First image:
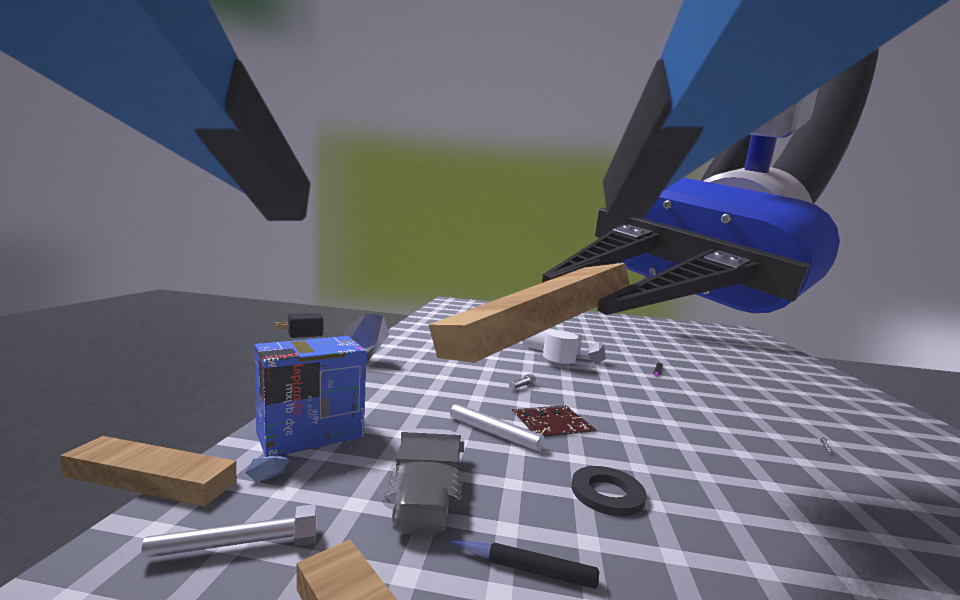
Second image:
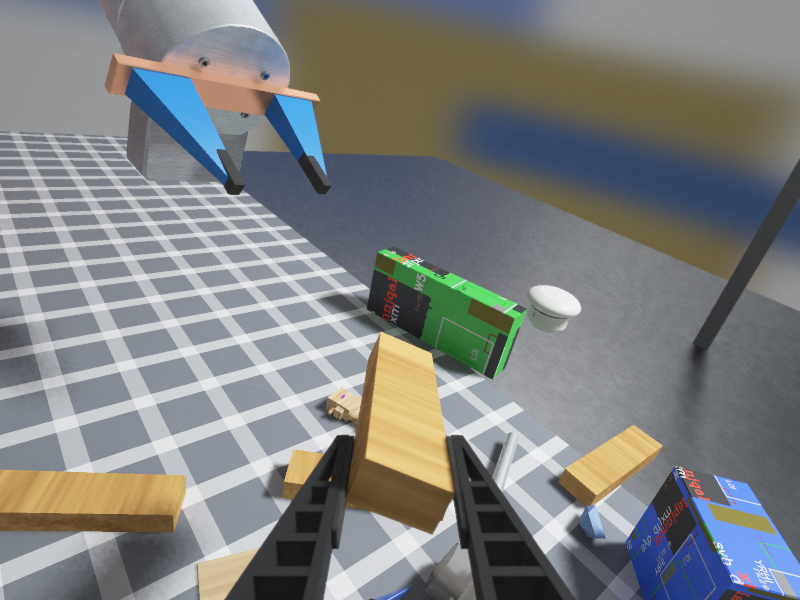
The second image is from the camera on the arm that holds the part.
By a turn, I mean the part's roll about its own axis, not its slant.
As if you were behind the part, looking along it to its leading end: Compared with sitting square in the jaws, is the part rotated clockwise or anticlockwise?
Clockwise
